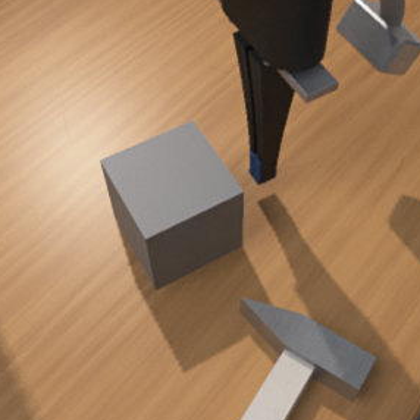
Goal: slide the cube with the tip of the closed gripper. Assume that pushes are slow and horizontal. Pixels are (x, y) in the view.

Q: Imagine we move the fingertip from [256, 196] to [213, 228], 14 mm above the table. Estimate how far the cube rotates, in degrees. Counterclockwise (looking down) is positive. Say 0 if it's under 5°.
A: -12
